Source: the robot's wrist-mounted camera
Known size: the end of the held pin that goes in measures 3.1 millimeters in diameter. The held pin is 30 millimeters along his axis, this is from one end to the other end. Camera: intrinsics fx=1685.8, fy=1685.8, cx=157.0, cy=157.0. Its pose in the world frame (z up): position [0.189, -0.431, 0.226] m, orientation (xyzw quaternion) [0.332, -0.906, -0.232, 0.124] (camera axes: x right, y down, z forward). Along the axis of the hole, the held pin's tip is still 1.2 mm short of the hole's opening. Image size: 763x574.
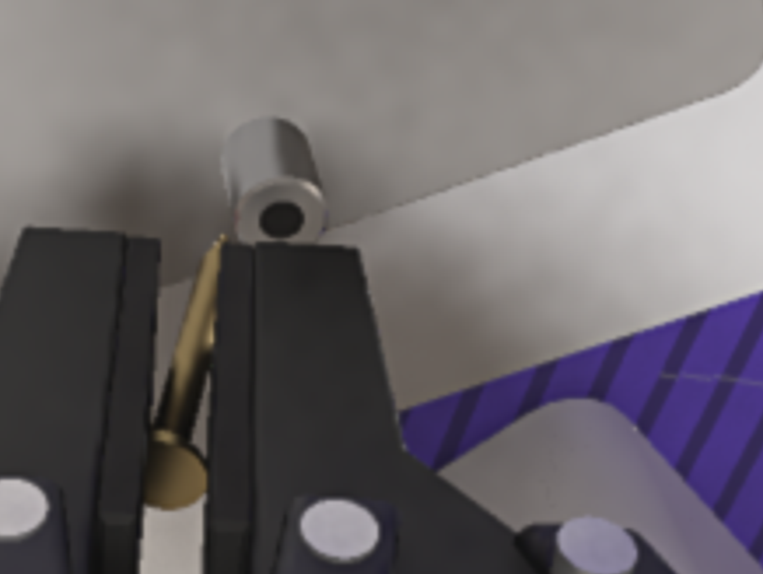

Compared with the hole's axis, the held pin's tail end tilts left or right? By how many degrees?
left, 15 degrees
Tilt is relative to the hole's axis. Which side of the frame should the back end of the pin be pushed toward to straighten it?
Right
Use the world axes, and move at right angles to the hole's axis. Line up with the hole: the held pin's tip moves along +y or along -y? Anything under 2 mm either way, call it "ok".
-y
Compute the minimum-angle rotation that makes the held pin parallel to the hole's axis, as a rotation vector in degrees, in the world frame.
[12, -9, 0]
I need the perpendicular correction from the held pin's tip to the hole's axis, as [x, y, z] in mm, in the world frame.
[-3.4, -3.9, 0.0]
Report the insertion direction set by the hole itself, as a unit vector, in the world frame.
[0.00, 0.00, -1.00]
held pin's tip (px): (225, 236)
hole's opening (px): (281, 220)
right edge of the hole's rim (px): (304, 215)
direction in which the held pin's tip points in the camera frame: [0.19, -0.54, 0.82]
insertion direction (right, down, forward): [-0.07, -0.50, 0.86]
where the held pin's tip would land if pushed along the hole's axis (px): (223, 228)
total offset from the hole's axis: 5 mm
